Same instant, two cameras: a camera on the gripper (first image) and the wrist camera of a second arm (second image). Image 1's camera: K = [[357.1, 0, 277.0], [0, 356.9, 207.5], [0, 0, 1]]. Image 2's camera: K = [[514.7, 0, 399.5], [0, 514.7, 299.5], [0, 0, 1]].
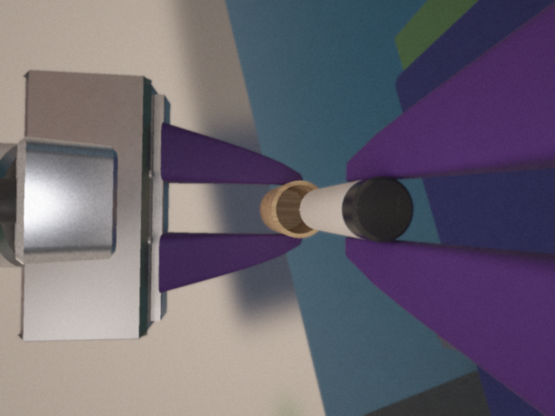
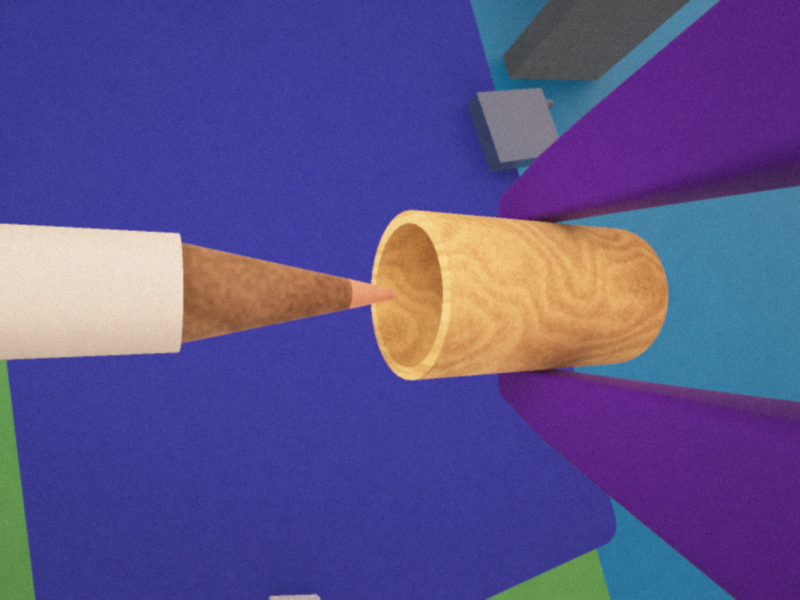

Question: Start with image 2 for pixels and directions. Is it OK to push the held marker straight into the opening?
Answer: Yes. It's lined up and straight, so guide it straight in.
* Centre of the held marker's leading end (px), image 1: [300, 209]
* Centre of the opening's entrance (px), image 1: [300, 209]
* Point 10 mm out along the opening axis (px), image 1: [305, 209]
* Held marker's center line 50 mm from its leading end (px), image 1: [333, 209]
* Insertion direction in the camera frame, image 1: [-0.17, 0.01, 0.99]
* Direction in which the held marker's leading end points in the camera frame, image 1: [-0.16, 0.01, 0.99]
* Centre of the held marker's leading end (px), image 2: [393, 294]
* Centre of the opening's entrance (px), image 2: [405, 295]
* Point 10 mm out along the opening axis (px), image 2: [349, 294]
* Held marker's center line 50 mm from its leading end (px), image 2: [22, 292]
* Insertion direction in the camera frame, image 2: [0.89, 0.00, 0.46]
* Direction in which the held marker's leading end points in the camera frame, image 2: [0.89, 0.00, 0.46]
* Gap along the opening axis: 2.3 mm
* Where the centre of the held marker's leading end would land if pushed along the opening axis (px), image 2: [405, 294]
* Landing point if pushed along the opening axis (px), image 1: [299, 209]
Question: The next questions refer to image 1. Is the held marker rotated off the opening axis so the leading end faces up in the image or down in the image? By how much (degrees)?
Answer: 0 degrees
